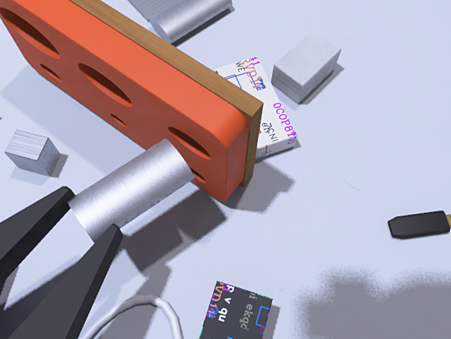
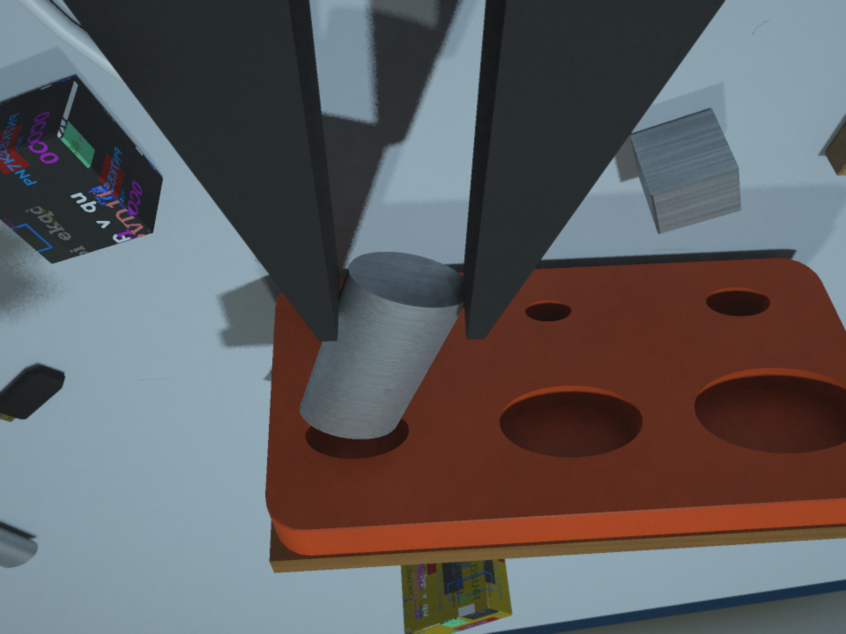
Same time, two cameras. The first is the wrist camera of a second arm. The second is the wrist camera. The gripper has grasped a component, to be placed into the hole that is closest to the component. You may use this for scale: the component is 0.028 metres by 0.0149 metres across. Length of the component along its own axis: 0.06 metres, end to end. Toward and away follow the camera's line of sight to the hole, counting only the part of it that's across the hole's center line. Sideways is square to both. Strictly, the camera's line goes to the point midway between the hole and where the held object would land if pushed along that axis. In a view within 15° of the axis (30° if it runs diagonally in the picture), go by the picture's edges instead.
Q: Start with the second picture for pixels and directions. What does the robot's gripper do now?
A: Tilt the component's back end 16° left, pivoting on its tip. Turn it 3° counterclockwise, as seen from its back end. Shift the component 2 mm right. Then push it straight in.
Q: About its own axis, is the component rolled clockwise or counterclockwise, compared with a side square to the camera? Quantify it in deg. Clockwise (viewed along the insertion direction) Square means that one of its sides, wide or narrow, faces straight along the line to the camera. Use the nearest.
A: counterclockwise, 20°
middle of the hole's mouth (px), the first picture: (189, 143)
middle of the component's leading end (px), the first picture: (179, 158)
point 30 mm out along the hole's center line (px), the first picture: (153, 183)
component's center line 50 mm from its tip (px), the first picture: (98, 211)
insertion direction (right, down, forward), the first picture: [0.60, -0.73, 0.33]
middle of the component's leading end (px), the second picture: (349, 414)
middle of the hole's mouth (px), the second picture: (357, 432)
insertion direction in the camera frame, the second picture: [0.00, 0.59, 0.81]
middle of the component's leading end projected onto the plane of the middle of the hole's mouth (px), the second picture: (351, 432)
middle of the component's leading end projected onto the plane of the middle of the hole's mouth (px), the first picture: (191, 144)
